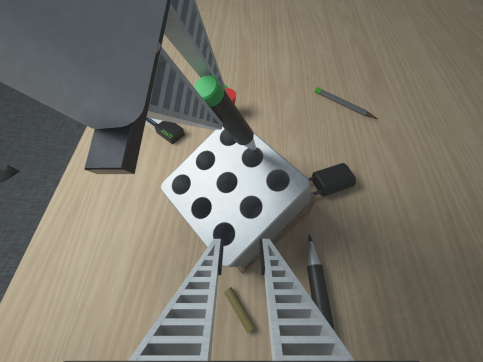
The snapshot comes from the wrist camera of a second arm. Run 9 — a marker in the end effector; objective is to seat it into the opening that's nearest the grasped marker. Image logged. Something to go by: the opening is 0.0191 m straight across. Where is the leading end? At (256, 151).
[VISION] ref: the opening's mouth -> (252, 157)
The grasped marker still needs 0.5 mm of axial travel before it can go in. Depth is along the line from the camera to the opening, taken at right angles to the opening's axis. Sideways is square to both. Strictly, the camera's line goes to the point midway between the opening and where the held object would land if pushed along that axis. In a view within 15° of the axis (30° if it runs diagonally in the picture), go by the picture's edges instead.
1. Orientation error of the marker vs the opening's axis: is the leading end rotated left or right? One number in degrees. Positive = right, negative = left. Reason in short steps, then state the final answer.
Leading end at (256, 151)
50 mm back along its center line: (236, 125)
If it were straight, that would be at (241, 123)
The difference has a component of 5.5 px left
At about 1.42 px/mm, that's 5.5 / 1.42 = 3.9 mm
Its rear end leans asin(3.9 / 50) = 4° that way, so its leading end points right
=> 4
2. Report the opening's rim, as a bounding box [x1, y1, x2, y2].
[242, 147, 262, 167]
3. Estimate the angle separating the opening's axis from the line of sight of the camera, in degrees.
26°
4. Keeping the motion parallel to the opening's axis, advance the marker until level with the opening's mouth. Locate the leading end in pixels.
(256, 151)
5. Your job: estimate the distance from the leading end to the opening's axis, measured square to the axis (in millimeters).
6.0 mm
